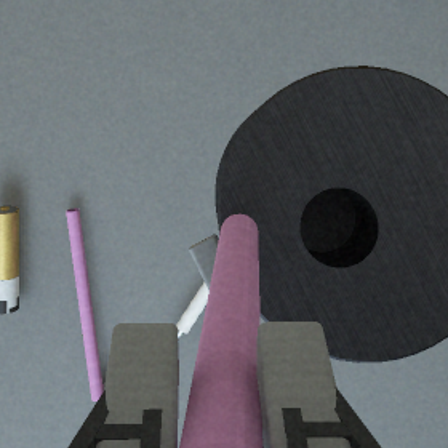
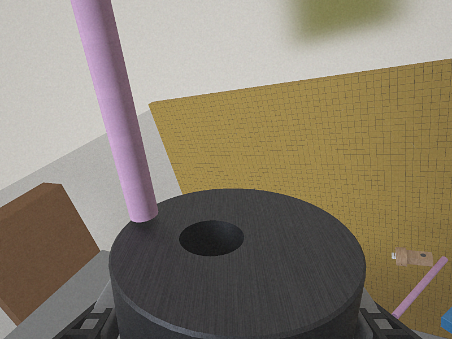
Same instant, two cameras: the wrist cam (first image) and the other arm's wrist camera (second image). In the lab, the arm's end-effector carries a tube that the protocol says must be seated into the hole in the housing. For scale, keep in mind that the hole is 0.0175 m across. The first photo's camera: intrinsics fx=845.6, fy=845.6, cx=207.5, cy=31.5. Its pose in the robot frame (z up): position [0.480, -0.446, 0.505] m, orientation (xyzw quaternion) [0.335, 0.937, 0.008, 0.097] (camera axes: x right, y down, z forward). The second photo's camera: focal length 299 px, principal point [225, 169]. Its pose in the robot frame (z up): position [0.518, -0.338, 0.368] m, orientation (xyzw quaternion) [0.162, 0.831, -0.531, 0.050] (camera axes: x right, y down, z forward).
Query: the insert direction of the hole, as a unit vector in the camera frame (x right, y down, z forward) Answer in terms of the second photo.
[0.00, 0.94, 0.34]

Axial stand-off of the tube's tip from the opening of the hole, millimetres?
1.8 mm

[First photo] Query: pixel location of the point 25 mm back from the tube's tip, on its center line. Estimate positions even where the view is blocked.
[237, 260]

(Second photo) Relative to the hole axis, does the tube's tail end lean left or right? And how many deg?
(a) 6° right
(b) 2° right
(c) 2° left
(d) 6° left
d

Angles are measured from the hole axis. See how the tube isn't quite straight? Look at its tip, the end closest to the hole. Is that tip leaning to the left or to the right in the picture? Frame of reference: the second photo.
Right

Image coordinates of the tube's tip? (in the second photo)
[144, 214]

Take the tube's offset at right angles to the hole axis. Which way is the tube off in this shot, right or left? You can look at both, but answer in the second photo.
It's off to the left.

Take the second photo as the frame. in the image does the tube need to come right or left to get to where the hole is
right

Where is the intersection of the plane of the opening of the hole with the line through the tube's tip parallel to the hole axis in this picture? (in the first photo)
[239, 232]

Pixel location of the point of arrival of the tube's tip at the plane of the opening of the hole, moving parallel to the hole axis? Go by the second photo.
[144, 219]

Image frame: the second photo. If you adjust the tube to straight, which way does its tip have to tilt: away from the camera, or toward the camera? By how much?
Toward the camera, 3 degrees

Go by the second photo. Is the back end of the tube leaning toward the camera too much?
Yes

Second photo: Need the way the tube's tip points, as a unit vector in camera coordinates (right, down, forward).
[0.10, 0.91, 0.41]

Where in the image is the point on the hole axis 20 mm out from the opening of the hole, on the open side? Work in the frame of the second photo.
[210, 166]

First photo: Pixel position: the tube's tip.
[239, 232]

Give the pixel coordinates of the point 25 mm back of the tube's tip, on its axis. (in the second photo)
[124, 133]

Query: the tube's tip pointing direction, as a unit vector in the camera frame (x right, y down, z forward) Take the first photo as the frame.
[0.05, 0.03, 1.00]

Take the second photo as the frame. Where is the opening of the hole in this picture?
[211, 236]

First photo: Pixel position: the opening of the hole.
[339, 227]

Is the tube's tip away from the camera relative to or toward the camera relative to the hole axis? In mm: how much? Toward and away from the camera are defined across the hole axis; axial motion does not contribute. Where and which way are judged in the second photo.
12.8 mm away

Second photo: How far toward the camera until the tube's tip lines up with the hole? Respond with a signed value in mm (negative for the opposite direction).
12.8

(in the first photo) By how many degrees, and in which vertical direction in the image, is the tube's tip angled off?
7° up
